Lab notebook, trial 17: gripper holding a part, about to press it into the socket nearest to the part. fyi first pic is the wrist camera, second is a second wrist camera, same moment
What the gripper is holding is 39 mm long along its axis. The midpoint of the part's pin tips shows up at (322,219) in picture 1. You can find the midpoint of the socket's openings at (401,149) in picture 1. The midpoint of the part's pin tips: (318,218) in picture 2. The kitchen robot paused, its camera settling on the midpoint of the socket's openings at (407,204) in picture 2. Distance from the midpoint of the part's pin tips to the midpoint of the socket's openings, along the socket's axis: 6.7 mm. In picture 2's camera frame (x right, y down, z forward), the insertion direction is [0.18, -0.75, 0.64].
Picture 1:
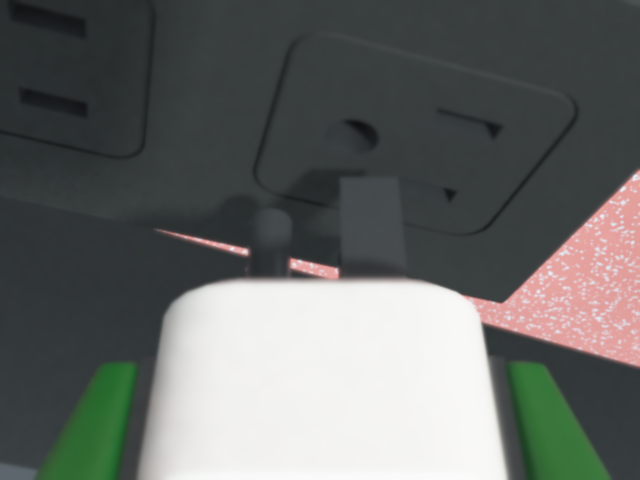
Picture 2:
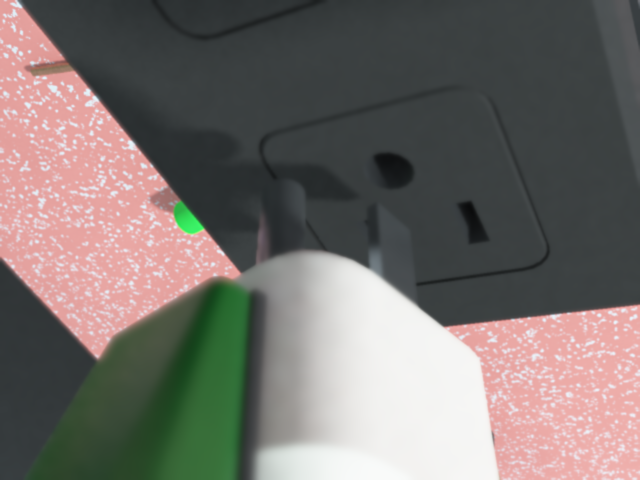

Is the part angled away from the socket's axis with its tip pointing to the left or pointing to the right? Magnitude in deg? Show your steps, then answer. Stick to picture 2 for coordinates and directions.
Tip at (318,218)
30 mm back along its center line: (316,461)
If it were straight, that would be at (256,460)
The difference has a component of 59.5 px to the right
At about 11.04 px/mm, that's 59.5 / 11.04 = 5.4 mm
Its tail end leans asin(5.4 / 30) = 10° that way, so its tip points to the left
Answer: 10° left
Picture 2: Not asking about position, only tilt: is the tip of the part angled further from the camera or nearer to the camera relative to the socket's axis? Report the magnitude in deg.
3° further
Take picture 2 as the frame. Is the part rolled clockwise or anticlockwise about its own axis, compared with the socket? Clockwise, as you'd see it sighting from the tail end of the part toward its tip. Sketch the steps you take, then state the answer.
Across its tip, its midline runs from (273,244) to (366,190)
Matched to the socket, that would run from (264,236) to (374,199)
So it's rolled about 15° anticlockwise
Answer: anticlockwise
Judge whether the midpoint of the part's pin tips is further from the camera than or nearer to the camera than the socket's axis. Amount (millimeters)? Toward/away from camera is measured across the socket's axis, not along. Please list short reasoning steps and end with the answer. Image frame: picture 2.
Picture 2: tip at (318,218), socket at (407,204)
Picture 1: tip at (322,219), socket at (401,149)
Let g be the gap along the axis, d the offset away from picture 2's camera, and s the offset to the right in picture 2
s ≈ -10.1 mm
In picture 2 it looks 3.1 mm out along the axis: 0.73 g + 0.68 d + 0.05 s = 3.1
In picture 1 it looks -8.8 mm across the axis (right is positive): 0.66 d + 0.75 s = -8.8
Solving: g = 6.7 mm, d = -1.9 mm
Answer: 1.9 mm nearer
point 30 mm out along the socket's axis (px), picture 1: (387,399)
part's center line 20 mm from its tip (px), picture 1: (322,367)
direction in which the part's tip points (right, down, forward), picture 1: [0.00, -0.75, 0.67]
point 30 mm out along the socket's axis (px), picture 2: (372,426)
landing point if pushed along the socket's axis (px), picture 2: (328,178)
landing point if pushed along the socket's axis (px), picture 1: (327,174)
